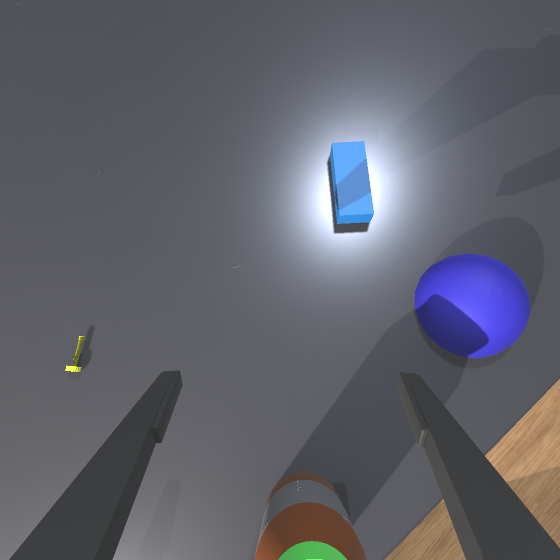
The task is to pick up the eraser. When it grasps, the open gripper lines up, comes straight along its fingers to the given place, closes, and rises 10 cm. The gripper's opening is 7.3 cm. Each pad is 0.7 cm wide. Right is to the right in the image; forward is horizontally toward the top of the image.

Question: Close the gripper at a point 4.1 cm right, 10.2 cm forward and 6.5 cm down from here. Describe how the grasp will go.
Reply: It's held firmly, and lifts cleanly.
